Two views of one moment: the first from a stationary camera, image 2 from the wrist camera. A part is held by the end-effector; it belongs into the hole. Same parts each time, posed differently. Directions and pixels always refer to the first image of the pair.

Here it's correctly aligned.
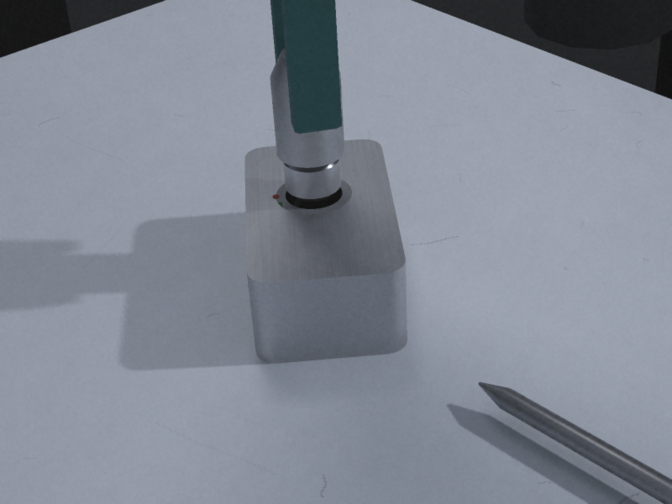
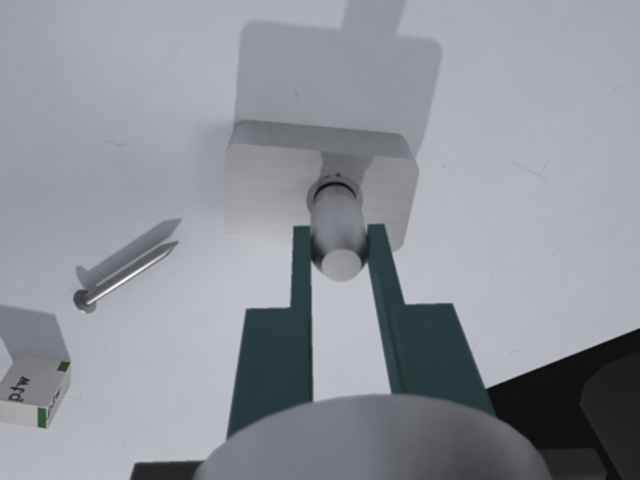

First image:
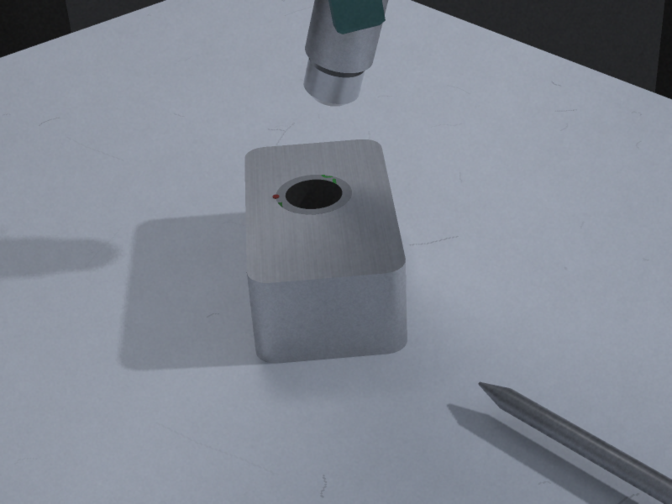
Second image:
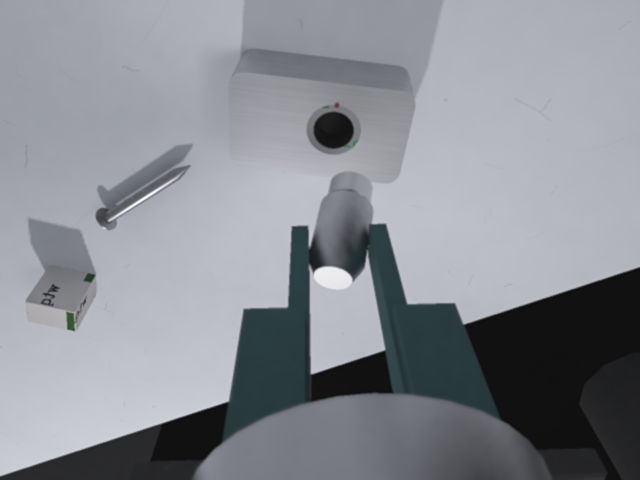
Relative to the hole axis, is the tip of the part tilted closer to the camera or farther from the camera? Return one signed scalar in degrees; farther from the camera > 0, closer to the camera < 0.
+6.0
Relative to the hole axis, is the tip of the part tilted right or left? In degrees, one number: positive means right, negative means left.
-13.8
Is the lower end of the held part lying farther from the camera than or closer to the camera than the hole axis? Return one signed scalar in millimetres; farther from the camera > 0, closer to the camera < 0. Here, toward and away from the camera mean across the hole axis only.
+9.1
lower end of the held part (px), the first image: (329, 95)
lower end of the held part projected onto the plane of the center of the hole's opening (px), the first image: (334, 177)
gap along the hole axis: 28.0 mm

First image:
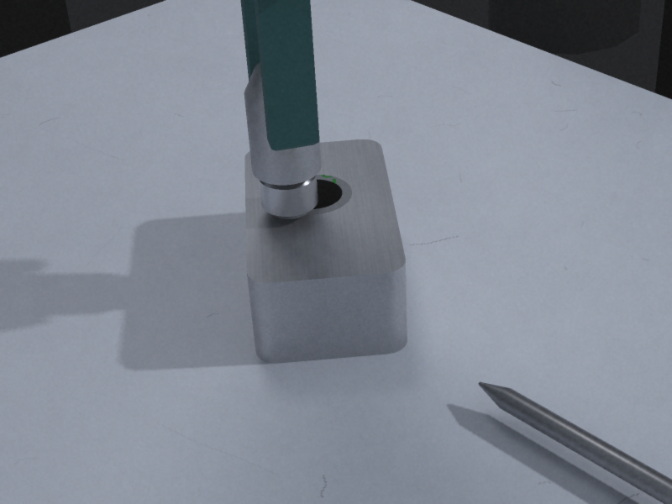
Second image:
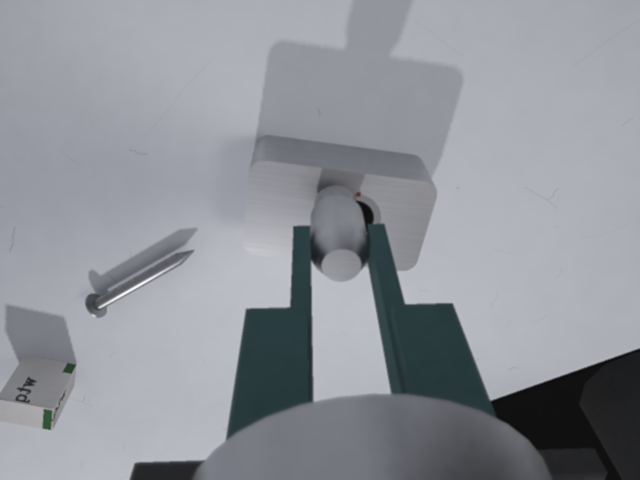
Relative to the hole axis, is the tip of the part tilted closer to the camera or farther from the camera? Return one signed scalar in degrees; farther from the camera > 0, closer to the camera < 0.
0.0
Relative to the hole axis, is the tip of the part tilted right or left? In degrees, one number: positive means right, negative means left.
0.0
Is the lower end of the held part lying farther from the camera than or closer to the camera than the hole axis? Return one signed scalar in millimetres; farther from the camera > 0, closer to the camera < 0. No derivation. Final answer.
-9.1
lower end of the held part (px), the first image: (290, 208)
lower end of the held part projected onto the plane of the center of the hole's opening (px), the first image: (290, 211)
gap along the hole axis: 1.1 mm

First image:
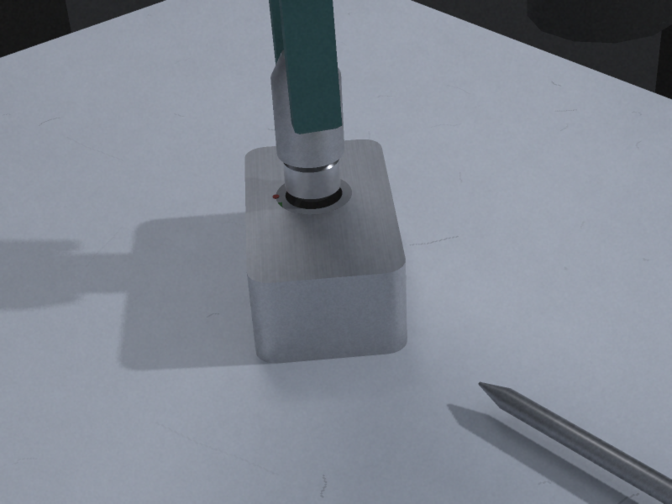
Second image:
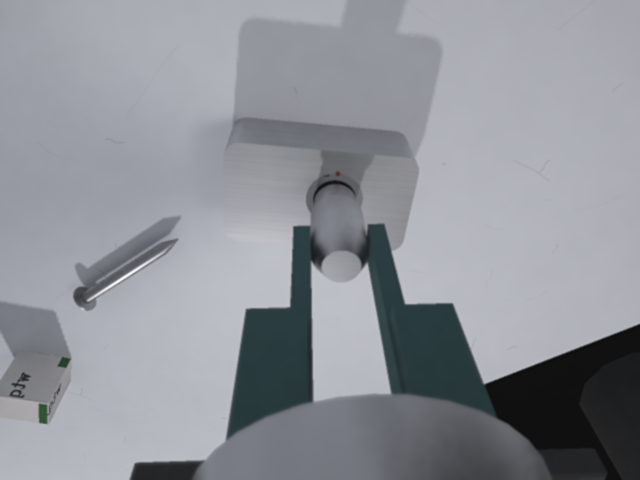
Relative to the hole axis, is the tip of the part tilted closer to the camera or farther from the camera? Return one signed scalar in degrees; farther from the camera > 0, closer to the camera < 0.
-0.1
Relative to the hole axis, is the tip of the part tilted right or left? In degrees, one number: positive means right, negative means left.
-0.4
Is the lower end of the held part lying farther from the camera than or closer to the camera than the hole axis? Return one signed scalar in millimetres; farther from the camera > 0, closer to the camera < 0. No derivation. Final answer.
+0.1
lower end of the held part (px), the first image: (313, 191)
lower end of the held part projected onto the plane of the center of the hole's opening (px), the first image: (313, 193)
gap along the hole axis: 0.8 mm
